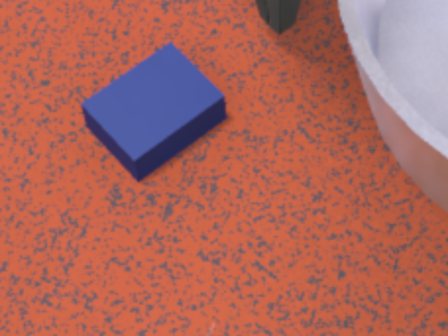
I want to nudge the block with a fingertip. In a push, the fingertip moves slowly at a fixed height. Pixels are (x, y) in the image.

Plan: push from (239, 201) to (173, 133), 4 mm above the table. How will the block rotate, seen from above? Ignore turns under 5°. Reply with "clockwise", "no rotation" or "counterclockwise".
no rotation
